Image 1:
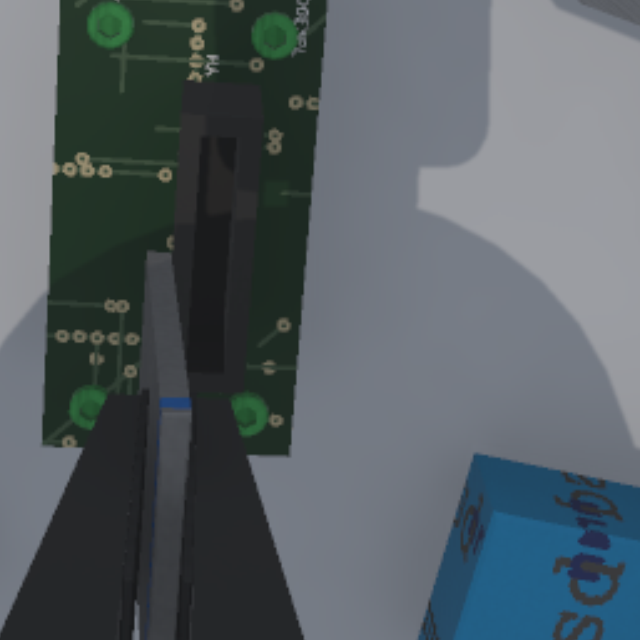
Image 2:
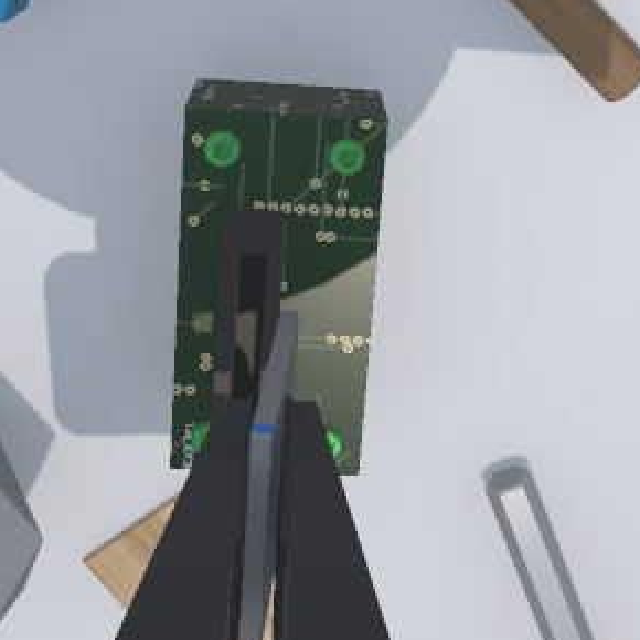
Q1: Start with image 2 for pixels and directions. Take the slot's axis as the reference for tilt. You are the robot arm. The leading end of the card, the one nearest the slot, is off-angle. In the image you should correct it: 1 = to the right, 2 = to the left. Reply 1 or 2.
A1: 2
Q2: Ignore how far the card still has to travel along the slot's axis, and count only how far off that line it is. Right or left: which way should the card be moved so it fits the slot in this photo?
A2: left
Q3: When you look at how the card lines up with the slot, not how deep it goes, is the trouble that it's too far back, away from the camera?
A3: No
